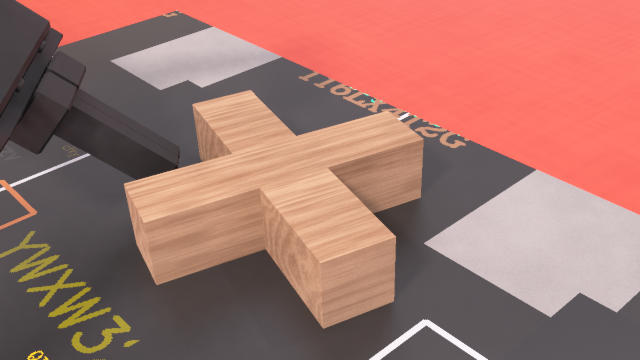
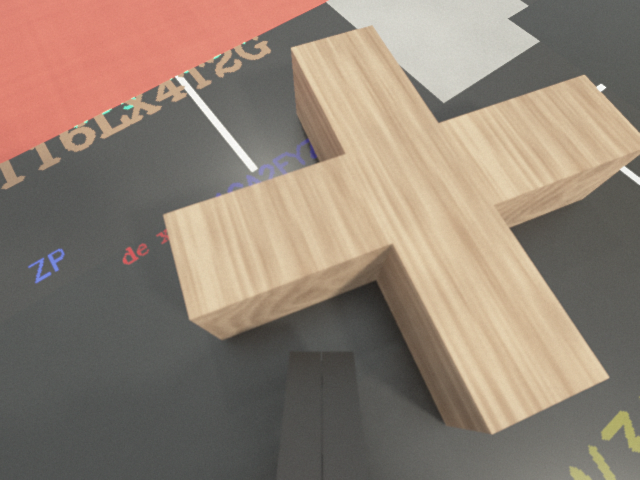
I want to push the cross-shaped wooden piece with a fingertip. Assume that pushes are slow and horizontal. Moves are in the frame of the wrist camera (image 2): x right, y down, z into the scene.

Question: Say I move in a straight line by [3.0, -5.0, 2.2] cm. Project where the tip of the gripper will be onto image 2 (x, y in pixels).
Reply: [423, 176]

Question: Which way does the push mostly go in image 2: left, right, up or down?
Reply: up

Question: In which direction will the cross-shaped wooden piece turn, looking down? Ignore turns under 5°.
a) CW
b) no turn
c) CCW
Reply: b

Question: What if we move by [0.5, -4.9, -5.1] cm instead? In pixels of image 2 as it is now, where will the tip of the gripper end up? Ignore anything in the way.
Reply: [375, 50]

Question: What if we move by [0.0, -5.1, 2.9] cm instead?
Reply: [321, 177]

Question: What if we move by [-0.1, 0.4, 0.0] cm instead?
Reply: [318, 388]

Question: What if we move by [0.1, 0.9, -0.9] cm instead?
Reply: [324, 427]

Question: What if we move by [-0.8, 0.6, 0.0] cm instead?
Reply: [287, 396]
